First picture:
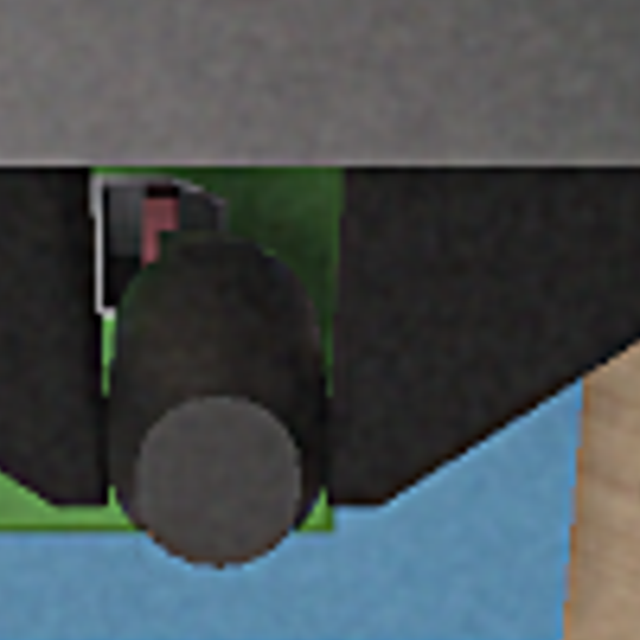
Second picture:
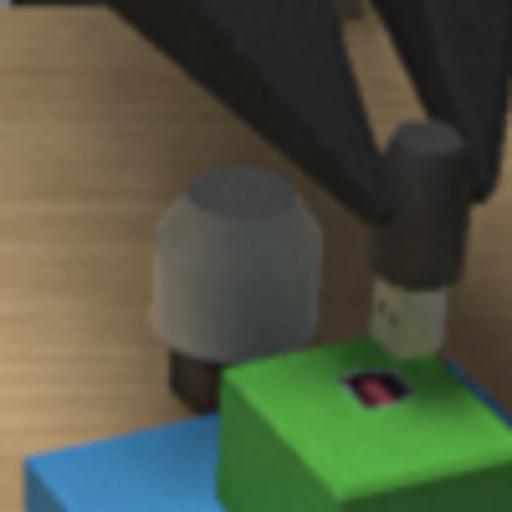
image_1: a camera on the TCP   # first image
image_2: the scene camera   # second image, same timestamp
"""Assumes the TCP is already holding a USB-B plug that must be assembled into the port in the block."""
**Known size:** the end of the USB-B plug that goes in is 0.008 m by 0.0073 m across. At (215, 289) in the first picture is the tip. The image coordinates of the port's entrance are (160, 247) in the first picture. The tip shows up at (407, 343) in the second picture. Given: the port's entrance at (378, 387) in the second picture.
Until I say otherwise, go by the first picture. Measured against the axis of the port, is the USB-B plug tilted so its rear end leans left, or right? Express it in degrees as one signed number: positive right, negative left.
0
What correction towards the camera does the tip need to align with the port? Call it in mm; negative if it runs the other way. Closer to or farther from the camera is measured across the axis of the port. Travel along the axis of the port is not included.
+0.5
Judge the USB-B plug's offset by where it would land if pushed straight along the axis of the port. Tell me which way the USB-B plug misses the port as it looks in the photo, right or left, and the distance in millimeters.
Right, 3.7 millimeters
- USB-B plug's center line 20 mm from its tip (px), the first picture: (217, 401)
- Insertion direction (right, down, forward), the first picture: [0.00, -0.50, 0.86]
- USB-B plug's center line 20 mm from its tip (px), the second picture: (420, 216)
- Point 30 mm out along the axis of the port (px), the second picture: (395, 198)
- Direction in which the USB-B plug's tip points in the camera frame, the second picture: [-0.01, 0.81, 0.58]
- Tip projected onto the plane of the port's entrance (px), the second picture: (404, 385)
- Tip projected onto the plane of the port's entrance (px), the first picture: (215, 257)
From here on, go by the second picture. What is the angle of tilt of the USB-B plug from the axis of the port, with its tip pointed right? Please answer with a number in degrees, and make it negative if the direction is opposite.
0
